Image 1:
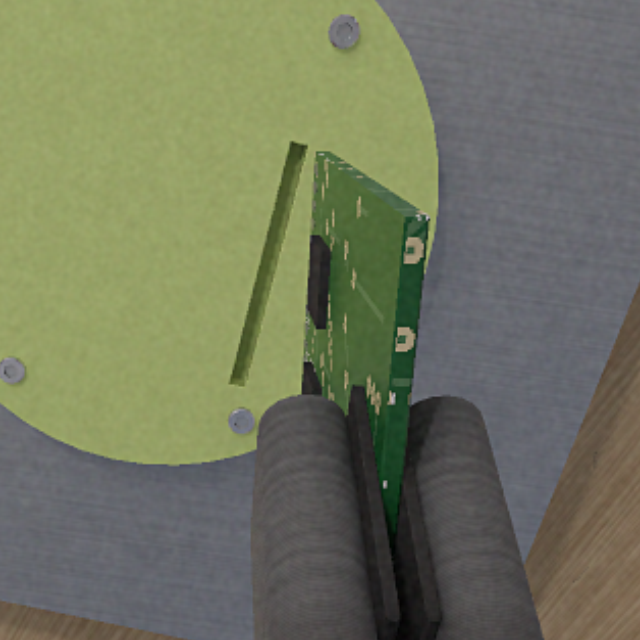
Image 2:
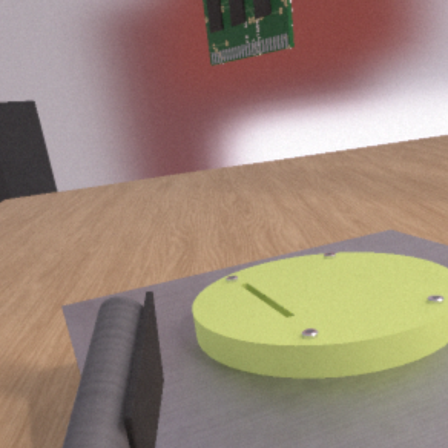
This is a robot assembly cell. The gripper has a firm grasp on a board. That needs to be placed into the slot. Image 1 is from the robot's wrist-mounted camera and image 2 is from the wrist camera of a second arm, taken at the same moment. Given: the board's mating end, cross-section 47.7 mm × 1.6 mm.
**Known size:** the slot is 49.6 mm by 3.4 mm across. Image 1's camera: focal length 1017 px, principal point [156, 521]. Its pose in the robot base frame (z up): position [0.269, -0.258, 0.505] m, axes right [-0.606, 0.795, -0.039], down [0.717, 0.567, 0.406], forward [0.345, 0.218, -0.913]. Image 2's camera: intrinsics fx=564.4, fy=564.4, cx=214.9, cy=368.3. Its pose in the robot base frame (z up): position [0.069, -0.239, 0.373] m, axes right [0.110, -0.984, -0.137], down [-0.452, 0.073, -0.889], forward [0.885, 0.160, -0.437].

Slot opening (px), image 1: [267, 270]
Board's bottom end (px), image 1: [309, 356]
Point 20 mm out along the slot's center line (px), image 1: [273, 290]
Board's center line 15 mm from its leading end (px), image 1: [322, 392]
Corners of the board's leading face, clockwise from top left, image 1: [314, 155], [328, 155], [305, 530], [292, 530]
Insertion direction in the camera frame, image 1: [0.04, -0.41, 0.91]
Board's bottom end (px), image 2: [248, 57]
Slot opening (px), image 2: [264, 298]
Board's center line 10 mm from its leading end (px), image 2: [245, 23]
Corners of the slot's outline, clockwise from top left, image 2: [239, 284], [246, 282], [295, 315], [286, 317]
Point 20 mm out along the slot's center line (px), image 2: [259, 250]
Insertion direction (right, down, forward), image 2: [0.14, 0.89, 0.44]
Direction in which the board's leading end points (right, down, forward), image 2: [0.14, 0.89, 0.44]
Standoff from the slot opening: 87.2 mm
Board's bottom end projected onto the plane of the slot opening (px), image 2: [272, 301]
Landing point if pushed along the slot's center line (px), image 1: [267, 244]
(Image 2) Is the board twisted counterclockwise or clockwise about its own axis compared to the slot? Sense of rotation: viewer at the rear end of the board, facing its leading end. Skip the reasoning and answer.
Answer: Counterclockwise
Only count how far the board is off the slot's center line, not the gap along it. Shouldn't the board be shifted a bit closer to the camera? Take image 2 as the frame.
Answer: No
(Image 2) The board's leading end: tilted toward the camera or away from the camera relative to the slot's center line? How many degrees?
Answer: 0 degrees
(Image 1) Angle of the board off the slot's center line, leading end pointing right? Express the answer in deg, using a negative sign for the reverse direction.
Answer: 0
